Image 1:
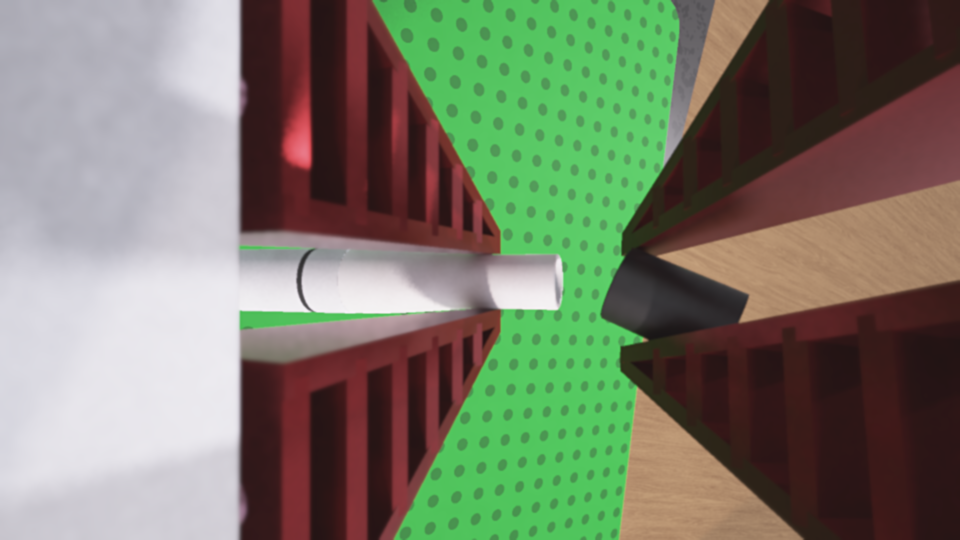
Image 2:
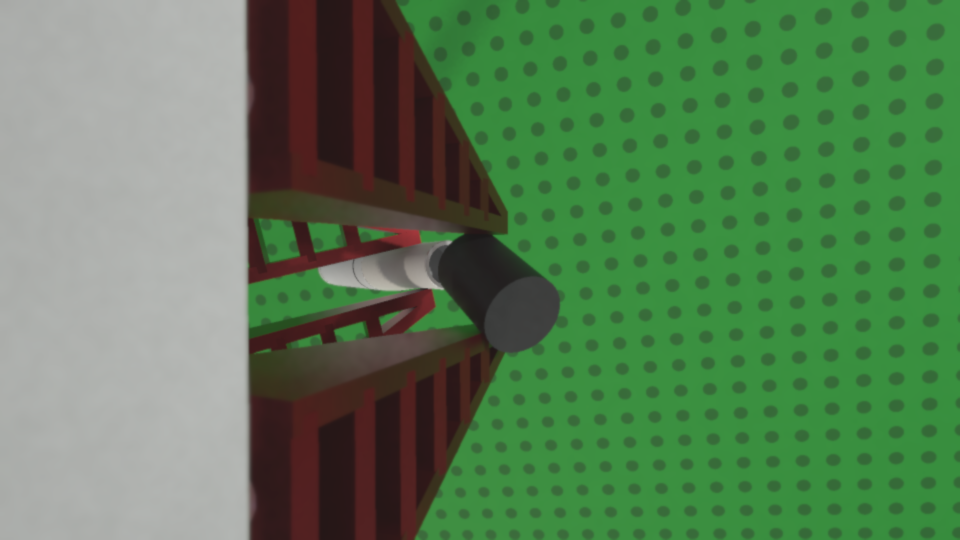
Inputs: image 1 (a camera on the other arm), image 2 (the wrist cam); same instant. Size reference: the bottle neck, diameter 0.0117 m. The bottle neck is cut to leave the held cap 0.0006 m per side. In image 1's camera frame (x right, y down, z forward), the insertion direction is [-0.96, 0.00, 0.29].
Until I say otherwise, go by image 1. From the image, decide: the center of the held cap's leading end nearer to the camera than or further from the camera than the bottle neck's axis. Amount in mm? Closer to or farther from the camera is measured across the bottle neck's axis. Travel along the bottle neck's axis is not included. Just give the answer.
Further, 0.4 mm
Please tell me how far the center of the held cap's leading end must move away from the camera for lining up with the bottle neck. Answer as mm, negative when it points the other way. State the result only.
-0.4
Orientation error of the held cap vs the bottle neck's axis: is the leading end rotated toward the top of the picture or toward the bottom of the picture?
Up
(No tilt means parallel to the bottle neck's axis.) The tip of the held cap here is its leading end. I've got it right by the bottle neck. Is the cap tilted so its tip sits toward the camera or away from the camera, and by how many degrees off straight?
Tip away from the camera, 5.0°
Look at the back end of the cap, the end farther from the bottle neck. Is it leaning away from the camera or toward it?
Toward it
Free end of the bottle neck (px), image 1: [558, 281]
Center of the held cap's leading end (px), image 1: [616, 282]
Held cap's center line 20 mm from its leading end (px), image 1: [712, 324]
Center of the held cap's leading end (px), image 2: [471, 264]
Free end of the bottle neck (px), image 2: [447, 265]
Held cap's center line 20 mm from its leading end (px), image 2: [514, 307]
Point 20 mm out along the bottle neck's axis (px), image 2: [487, 264]
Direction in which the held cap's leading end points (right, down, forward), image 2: [-0.42, -0.41, 0.81]
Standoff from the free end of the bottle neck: 11.9 mm
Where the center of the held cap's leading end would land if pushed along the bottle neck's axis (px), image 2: [449, 265]
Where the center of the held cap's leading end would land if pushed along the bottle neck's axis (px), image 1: [558, 282]
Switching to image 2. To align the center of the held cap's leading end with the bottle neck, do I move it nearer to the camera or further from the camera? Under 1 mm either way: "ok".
ok
